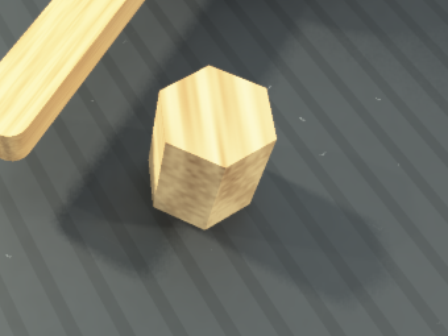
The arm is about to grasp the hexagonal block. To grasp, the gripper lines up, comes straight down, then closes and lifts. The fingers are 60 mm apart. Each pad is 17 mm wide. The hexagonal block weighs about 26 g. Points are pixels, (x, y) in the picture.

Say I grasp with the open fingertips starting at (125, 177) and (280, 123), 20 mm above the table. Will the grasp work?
Yes.
